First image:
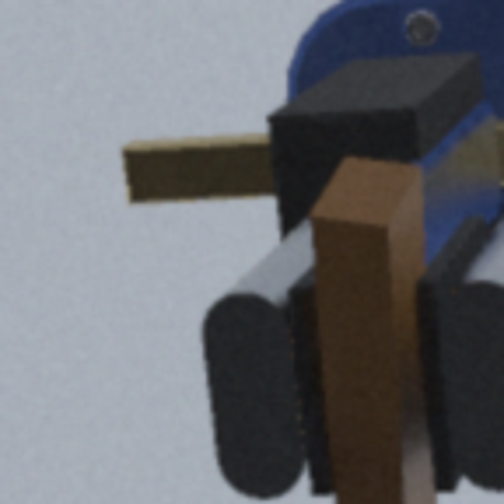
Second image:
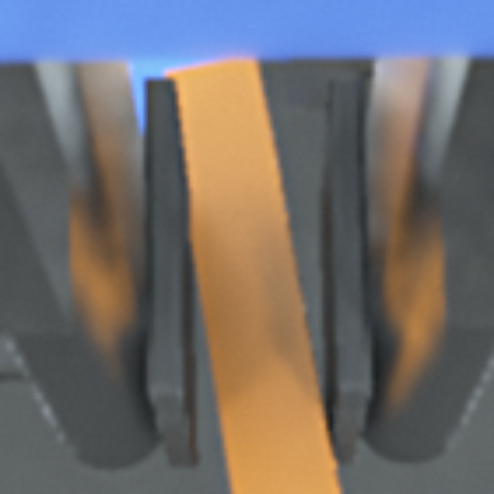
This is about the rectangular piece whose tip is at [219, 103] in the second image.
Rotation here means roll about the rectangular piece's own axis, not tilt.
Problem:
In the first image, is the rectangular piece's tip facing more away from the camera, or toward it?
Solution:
toward
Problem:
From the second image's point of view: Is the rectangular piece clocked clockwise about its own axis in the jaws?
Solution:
no
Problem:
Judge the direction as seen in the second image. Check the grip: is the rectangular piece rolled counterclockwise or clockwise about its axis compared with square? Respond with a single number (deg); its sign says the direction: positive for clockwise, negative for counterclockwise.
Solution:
-7
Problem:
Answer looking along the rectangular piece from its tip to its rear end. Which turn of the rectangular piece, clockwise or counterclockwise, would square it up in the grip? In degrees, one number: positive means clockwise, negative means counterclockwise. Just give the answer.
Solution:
-7
